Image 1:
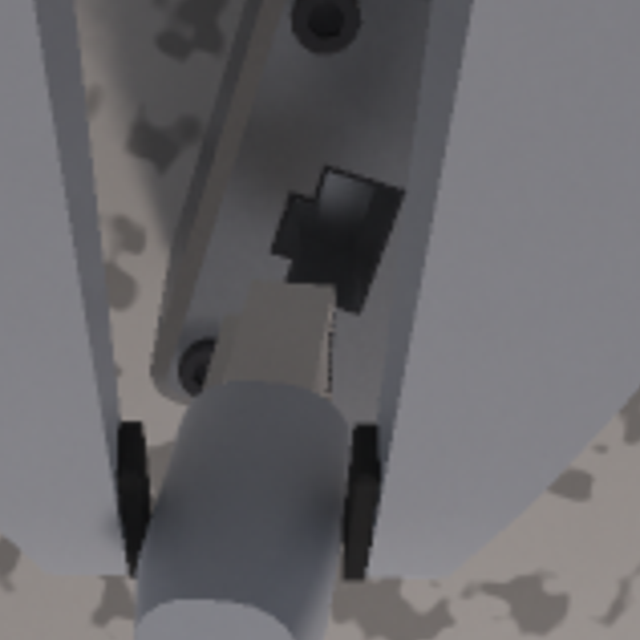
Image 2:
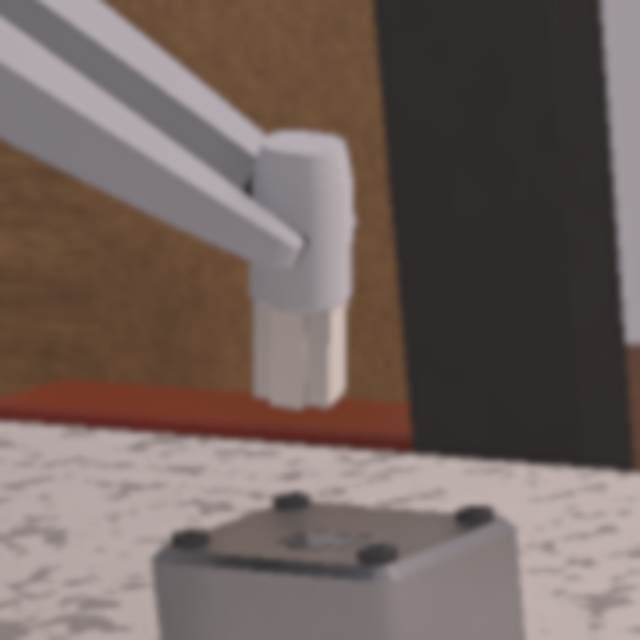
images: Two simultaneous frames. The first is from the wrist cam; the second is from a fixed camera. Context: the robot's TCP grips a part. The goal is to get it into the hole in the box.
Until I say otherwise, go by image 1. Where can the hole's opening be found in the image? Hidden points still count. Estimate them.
[342, 241]
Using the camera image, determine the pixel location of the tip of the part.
[292, 343]
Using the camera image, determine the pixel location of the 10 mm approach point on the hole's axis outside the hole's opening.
[345, 282]
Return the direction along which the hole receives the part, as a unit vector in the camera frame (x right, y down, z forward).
[0.02, -0.51, 0.86]
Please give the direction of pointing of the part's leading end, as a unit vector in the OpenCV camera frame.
[0.15, -0.64, 0.76]
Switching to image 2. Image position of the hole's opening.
[323, 539]
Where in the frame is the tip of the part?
[298, 395]
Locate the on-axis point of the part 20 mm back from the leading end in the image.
[300, 265]
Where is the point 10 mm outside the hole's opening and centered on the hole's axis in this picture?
[317, 474]
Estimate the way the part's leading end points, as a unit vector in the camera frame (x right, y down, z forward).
[-0.07, 0.91, 0.41]
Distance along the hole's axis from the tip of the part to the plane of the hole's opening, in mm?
23 mm
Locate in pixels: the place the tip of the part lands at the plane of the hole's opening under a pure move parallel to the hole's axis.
[313, 547]
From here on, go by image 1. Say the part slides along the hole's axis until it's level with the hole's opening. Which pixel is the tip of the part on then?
[292, 242]
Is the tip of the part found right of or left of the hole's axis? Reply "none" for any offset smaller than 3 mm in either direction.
Left
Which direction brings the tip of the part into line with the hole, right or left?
Right
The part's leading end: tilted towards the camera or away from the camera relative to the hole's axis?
Towards
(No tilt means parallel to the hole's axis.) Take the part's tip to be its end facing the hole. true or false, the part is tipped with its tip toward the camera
true
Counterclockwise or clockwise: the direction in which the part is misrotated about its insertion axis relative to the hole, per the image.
counterclockwise
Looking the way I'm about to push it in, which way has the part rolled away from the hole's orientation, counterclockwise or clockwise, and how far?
Counterclockwise, 17°.
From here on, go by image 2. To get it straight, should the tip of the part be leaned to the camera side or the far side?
Lean it 10° to the camera side.
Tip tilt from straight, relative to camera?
10° away from the camera.
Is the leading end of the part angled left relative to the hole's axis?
Yes
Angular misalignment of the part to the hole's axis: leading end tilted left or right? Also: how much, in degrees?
6° left
